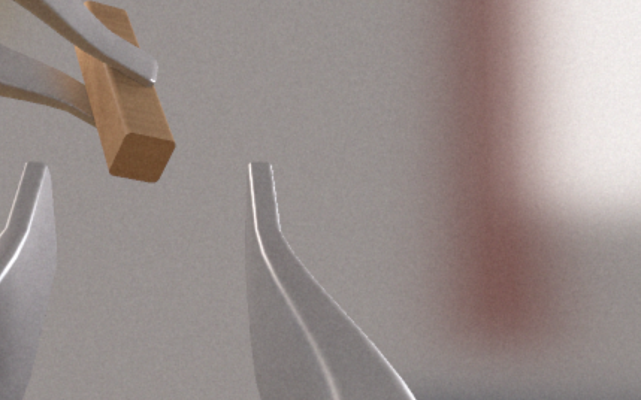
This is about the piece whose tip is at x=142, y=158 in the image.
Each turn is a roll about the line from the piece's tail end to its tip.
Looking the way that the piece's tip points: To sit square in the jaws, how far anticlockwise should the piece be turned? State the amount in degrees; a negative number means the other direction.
9
